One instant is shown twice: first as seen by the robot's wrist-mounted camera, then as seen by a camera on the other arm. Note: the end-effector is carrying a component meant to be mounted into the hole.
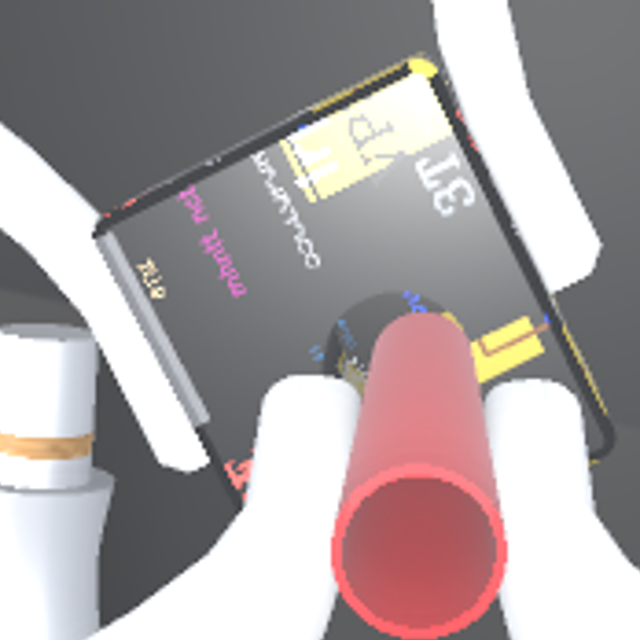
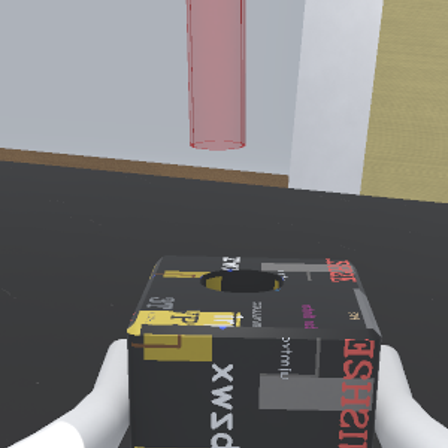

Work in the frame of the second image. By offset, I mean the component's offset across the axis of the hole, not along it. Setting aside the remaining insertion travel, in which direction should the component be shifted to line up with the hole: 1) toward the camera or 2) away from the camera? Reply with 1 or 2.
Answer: 2

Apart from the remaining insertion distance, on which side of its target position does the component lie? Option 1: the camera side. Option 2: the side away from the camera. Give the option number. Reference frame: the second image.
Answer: 1

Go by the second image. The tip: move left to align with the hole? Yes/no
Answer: No

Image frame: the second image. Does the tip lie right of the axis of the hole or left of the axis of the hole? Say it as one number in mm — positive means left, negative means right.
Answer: 4

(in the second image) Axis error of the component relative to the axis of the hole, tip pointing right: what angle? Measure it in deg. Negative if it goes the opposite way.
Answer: 1

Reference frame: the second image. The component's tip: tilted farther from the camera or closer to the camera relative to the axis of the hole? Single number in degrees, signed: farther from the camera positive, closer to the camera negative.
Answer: 2
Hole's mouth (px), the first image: (397, 367)
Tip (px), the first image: (422, 362)
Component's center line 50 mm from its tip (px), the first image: (420, 460)
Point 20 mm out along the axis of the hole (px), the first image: (393, 404)
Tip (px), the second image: (217, 145)
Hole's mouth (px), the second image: (241, 280)
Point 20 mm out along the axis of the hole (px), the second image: (244, 154)
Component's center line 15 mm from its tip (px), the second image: (216, 39)
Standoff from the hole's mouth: 22 mm
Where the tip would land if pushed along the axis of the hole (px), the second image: (216, 283)
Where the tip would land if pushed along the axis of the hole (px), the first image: (424, 326)

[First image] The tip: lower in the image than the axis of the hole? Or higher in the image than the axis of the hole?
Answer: Higher

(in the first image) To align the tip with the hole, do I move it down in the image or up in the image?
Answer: Down
